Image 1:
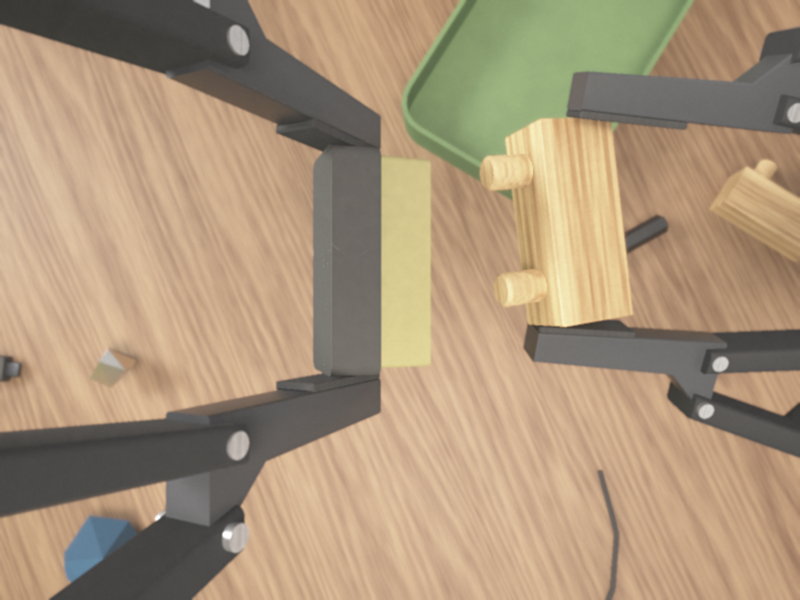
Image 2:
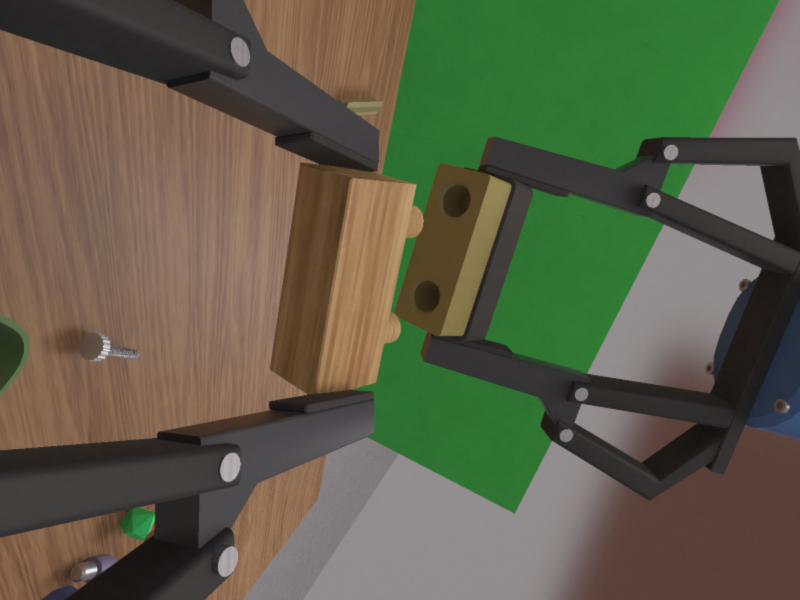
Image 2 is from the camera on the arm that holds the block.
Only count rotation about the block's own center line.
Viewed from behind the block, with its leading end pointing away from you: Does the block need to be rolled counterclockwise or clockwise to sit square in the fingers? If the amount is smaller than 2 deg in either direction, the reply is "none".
counterclockwise

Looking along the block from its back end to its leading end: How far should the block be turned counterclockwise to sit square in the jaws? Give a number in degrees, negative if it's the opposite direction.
20

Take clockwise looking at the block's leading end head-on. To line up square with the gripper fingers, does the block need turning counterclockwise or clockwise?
clockwise

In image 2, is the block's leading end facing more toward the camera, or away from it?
away
